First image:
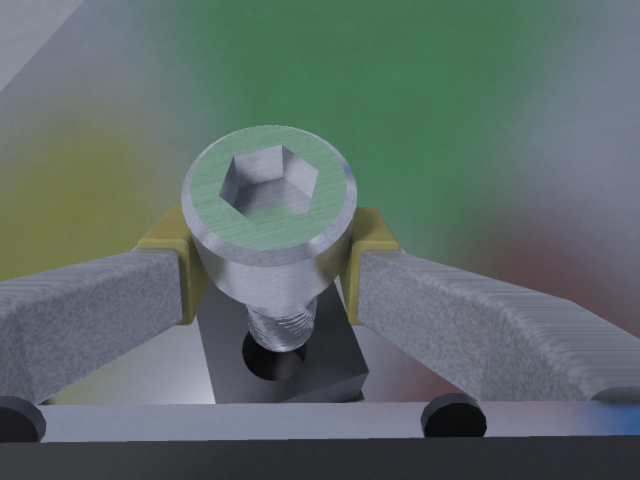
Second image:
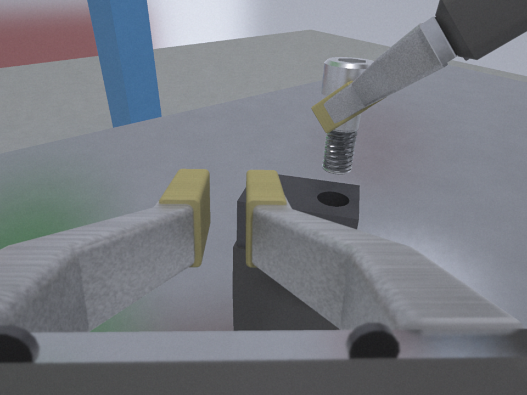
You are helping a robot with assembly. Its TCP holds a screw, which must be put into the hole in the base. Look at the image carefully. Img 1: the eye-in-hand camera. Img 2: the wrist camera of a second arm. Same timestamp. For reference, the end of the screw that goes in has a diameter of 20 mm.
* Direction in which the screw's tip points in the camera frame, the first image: [-0.04, 0.51, 0.86]
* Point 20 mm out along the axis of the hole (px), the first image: (271, 327)
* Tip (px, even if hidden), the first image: (282, 321)
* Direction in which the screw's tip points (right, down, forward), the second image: [-0.04, 0.88, 0.47]
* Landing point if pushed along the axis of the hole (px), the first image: (284, 342)
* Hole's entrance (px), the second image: (333, 198)
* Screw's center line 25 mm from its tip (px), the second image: (341, 131)
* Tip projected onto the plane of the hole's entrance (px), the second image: (332, 196)
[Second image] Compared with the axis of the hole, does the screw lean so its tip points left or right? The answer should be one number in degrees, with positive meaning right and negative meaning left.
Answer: 0
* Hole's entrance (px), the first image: (274, 348)
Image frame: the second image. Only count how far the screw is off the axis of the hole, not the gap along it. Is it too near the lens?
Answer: No
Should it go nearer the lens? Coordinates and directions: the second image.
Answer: Yes
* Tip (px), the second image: (336, 168)
